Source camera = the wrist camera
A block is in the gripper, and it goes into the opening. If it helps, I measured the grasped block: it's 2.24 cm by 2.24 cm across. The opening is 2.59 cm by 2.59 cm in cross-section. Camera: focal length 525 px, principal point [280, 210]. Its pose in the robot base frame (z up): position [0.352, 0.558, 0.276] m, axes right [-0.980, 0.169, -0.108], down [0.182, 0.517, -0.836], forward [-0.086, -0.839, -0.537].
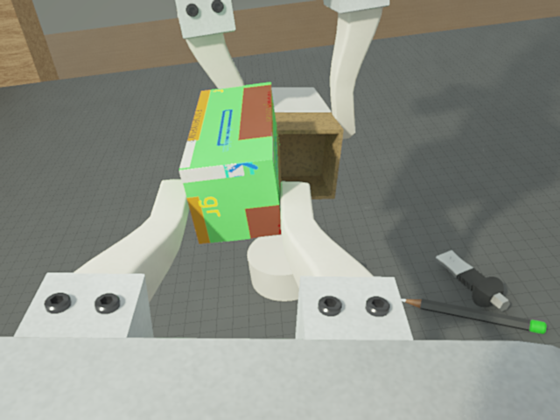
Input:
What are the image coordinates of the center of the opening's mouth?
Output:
[301, 166]
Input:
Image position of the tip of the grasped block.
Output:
[241, 119]
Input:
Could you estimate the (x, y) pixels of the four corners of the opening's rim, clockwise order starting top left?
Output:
[268, 134], [339, 133], [331, 195], [265, 197]
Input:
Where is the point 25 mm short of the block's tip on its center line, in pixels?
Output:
[238, 154]
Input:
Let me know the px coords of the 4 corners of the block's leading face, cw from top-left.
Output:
[201, 91], [270, 82], [279, 145], [214, 153]
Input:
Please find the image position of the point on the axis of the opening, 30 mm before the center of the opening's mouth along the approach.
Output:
[320, 207]
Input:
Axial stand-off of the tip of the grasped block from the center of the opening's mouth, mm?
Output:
7.6 mm
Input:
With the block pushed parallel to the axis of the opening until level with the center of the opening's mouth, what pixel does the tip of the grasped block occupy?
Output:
[239, 111]
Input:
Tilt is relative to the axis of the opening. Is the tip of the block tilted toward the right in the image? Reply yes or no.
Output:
yes
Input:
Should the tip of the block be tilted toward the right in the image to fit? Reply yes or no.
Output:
no
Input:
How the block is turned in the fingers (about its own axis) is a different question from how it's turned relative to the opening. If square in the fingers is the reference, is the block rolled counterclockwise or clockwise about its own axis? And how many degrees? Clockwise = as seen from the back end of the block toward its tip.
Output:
9° counterclockwise
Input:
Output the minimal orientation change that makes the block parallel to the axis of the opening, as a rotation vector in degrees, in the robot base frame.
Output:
[2, 0, 9]
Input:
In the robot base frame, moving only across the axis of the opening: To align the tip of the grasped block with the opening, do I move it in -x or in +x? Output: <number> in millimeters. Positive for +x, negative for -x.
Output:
-19.6
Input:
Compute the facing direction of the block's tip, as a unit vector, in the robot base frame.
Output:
[-0.15, -0.99, 0.02]
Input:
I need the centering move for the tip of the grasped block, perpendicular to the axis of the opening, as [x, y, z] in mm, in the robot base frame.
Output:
[-19.6, 0.2, -25.3]
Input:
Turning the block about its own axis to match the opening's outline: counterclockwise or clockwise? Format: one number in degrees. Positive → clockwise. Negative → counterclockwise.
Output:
+11
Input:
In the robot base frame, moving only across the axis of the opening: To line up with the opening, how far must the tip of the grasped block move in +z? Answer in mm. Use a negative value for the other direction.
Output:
-25.3
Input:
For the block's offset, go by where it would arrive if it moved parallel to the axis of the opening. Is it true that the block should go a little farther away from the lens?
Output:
Yes
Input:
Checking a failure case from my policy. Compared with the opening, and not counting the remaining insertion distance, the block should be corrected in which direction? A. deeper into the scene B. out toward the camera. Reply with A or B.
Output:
A
